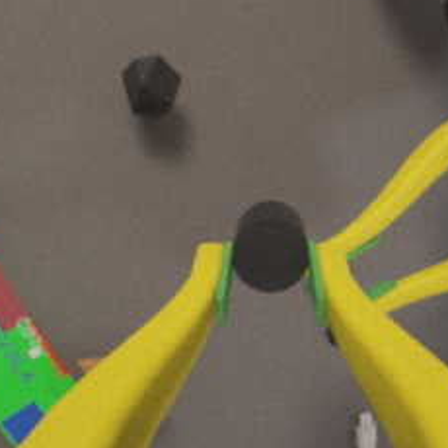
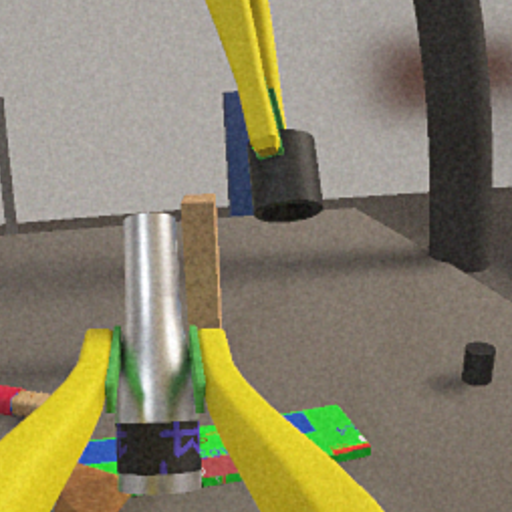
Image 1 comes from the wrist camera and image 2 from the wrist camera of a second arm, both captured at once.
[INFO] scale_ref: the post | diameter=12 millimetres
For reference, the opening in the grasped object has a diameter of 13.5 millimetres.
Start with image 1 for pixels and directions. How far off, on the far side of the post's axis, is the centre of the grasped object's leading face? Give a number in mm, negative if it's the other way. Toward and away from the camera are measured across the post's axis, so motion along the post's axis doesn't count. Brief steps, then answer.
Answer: Image 1: leading end at (270, 234), post at (343, 332)
Image 2: leading end at (288, 212), post at (149, 220)
Let g be the gap along the axis, d the offset away from image 1's camera, and s the offset to the right in image 1
s ≈ -14.3 mm
In image 1 it looks -28.5 mm out along the axis: 0.43 g + 0.9 d + 0.09 s = -28.5
In image 2 it looks 0.6 mm out along the axis: 0.95 g - 0.06 d + 0.29 s = 0.6
Solving: g = 3.0 mm, d = -31.7 mm
Answer: -31.7
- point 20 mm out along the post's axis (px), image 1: (352, 366)
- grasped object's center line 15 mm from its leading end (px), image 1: (270, 251)
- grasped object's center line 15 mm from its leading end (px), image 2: (282, 156)
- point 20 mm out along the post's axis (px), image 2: (146, 140)
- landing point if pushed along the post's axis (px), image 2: (289, 224)
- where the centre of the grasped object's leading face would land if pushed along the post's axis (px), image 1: (270, 231)
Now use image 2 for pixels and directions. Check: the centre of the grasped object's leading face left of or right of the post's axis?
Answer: right
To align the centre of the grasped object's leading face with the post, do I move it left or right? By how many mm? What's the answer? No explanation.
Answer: left, 33.0 mm
